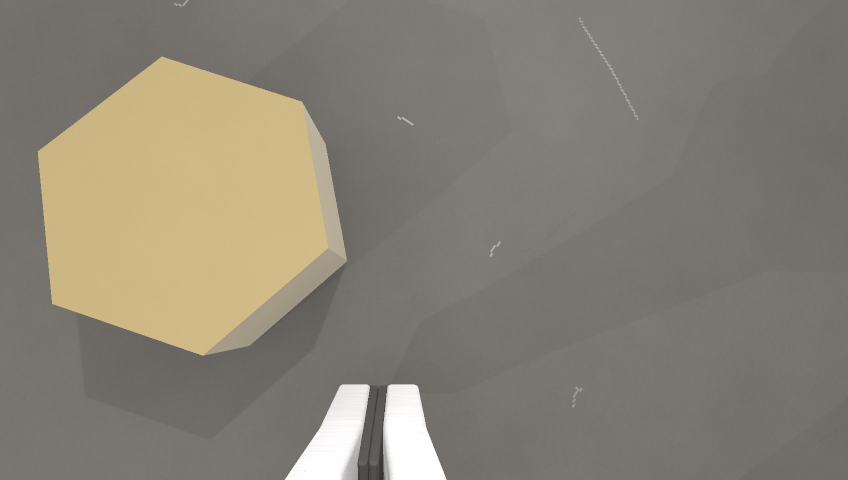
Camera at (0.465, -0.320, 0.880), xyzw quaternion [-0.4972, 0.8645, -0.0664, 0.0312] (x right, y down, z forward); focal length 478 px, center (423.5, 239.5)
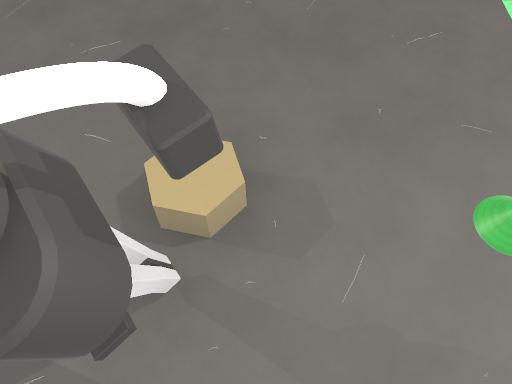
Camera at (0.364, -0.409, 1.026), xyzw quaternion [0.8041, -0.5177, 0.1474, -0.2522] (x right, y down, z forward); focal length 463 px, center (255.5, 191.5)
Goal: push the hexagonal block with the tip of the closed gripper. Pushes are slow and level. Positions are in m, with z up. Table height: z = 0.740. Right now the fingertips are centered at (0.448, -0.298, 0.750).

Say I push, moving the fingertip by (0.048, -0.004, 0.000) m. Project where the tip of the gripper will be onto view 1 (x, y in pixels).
(305, 245)

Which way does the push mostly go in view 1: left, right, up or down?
up

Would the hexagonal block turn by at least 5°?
Yes
